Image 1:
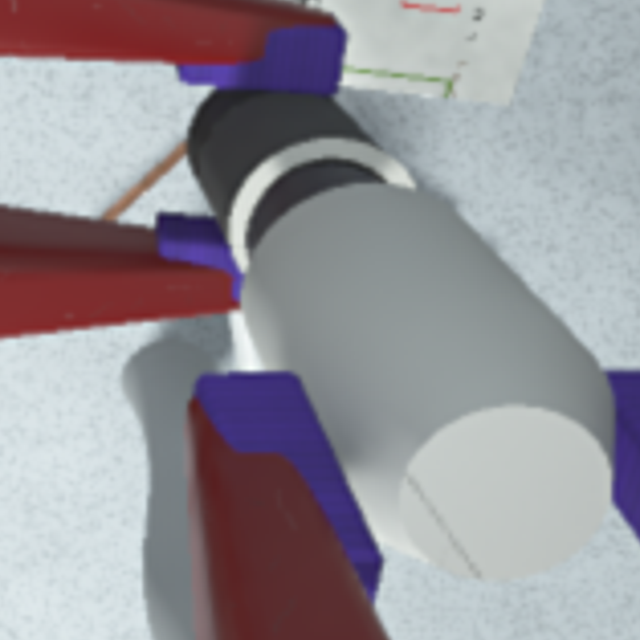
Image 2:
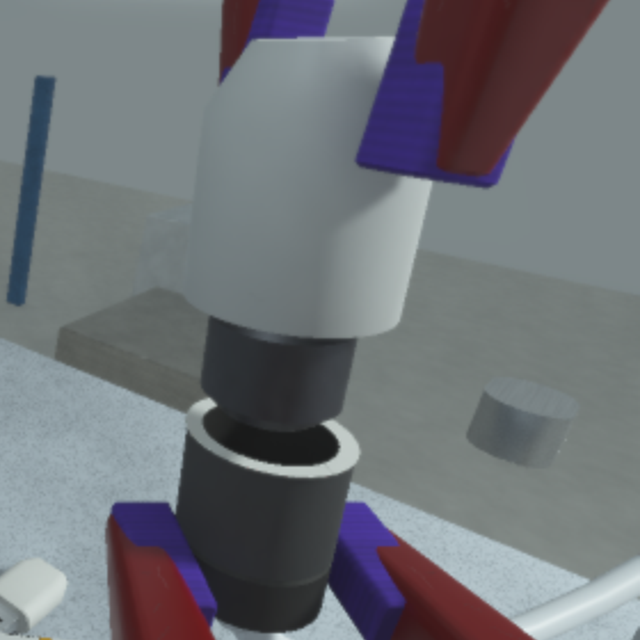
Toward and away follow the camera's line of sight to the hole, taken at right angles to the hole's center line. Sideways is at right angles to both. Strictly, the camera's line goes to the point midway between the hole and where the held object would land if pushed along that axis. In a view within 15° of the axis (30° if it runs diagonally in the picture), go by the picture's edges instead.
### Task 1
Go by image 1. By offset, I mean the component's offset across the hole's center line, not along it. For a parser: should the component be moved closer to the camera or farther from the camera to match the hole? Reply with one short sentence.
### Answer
It should be moved farther from the camera.
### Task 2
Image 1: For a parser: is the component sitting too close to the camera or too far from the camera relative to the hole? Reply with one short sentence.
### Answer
It is too close to the camera.
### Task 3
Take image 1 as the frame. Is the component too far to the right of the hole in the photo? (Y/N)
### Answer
N
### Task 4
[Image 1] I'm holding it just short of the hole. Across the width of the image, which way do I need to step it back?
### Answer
To the right.
